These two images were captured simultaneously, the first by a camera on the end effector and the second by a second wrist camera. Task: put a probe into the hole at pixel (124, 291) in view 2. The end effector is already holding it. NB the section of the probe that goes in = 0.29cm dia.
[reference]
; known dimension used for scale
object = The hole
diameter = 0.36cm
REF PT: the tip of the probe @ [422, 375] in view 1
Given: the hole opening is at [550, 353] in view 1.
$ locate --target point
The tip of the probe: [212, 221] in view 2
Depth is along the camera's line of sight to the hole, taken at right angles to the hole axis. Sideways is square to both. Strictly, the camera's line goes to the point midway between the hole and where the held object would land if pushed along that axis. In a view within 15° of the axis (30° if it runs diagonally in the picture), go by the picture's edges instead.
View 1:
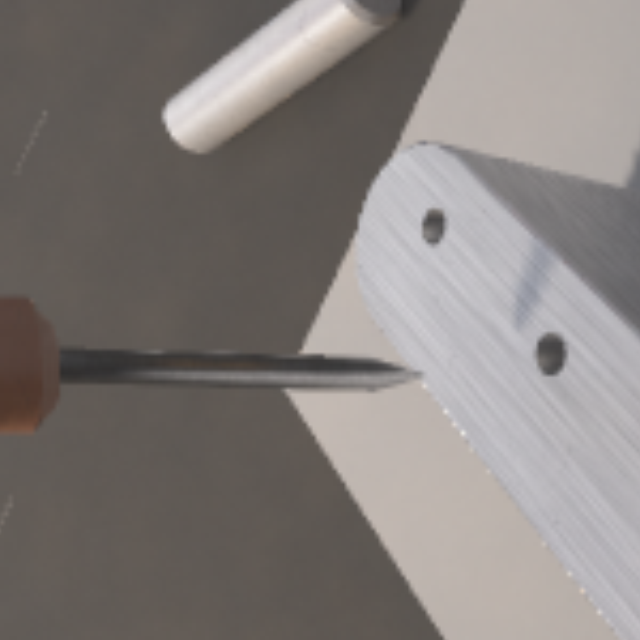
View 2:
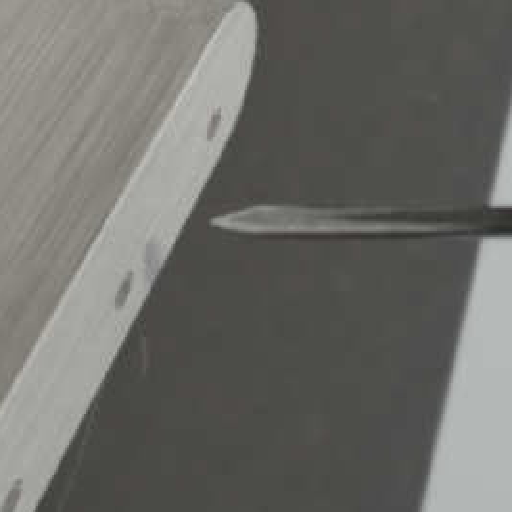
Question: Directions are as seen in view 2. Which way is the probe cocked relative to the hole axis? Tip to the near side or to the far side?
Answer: far side

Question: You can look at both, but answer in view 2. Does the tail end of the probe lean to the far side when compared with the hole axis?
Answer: no

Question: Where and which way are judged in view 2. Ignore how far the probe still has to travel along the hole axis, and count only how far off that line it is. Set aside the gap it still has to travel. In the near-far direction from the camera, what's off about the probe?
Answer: It's too near the camera.

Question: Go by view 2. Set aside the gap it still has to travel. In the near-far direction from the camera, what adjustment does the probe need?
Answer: Move it farther from the camera.

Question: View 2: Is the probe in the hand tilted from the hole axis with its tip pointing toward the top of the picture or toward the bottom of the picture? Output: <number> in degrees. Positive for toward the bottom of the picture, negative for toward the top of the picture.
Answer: 9.6

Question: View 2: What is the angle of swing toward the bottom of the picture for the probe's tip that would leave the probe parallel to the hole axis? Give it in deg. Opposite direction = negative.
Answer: -9.6

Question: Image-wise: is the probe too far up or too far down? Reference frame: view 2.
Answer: Too far up
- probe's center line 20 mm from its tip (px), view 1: [189, 369]
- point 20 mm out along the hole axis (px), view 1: [328, 303]
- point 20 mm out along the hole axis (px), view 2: [343, 330]
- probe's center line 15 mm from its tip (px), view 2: [375, 221]
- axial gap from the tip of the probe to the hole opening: 6.3 mm
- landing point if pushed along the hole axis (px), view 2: [141, 208]
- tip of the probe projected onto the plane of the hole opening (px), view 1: [489, 390]
